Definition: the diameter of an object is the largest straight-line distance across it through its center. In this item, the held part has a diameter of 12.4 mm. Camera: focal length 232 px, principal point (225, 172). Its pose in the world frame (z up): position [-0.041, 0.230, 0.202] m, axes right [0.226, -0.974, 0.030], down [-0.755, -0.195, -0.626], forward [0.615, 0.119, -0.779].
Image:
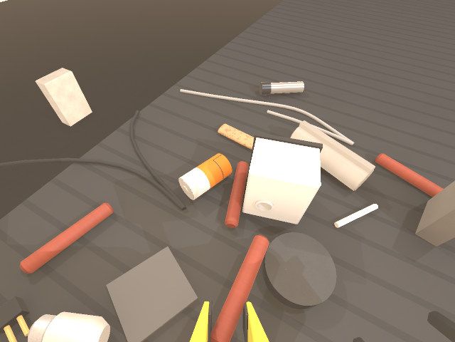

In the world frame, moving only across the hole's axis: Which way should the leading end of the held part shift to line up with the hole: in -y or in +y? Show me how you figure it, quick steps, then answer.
Move right ≈ -2.4 mm, along [0.00, -1.00, 0.09]
Move away from the camera ≈ 2.3 mm, along [0.00, -0.09, -1.00]
y: -2.4 × -1.0 + 2.3 × -0.09 = 2.2 mm
Answer: +y

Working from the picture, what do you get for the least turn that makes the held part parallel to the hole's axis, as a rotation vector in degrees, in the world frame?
[0, 0, 14]

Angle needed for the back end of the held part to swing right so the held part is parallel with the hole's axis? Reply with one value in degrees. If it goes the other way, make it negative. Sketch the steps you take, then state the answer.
Tip at (262, 238)
50 mm back along its center line: (235, 301)
If it were straight, that would be at (252, 308)
The difference has a component of 18.3 px left
At about 1.53 px/mm, that's 18.3 / 1.53 = 12.0 mm
Its back end leans asin(12.0 / 50) = 14° that way, so its tip points right
Answer: 14

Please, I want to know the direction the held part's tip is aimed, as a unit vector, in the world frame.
[0.97, -0.24, 0.00]

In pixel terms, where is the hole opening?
(264, 206)

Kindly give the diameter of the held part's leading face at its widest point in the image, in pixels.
11

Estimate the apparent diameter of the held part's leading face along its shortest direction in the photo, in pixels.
5

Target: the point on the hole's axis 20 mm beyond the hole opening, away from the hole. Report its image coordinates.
(261, 227)

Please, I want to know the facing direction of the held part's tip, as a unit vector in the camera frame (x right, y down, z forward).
[0.45, -0.69, 0.57]

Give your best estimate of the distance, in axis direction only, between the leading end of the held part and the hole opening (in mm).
30.0

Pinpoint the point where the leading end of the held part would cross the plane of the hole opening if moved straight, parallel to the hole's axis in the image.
(267, 205)
